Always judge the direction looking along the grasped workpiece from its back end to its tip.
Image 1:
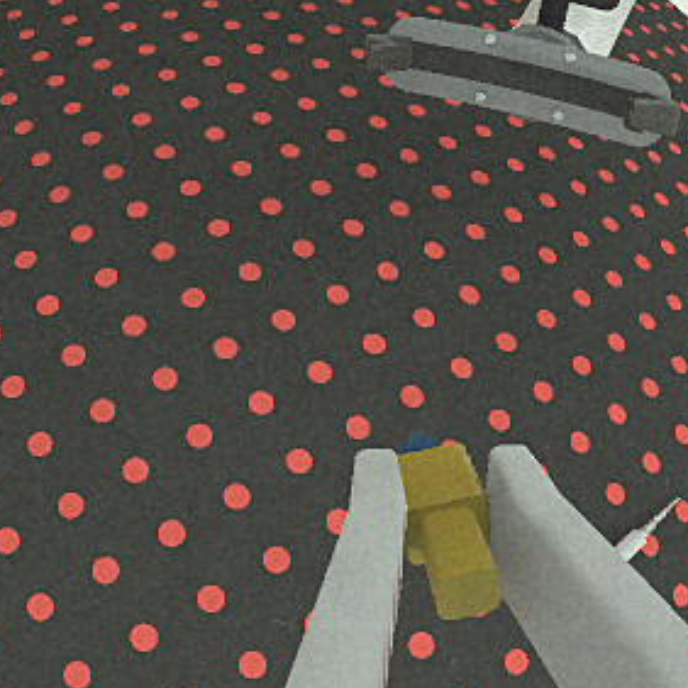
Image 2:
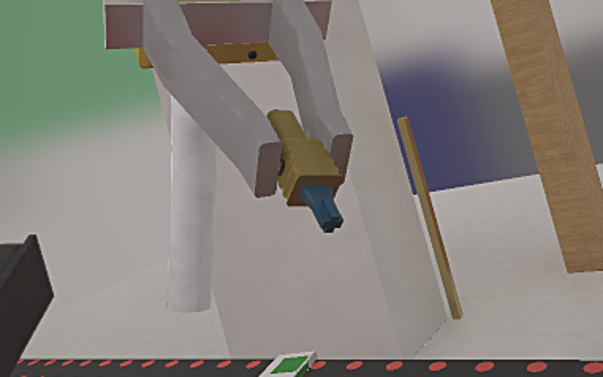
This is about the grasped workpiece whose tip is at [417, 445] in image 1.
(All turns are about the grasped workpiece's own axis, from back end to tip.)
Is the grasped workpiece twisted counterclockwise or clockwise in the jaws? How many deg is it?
counterclockwise, 11.5 deg
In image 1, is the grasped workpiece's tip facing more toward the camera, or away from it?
away
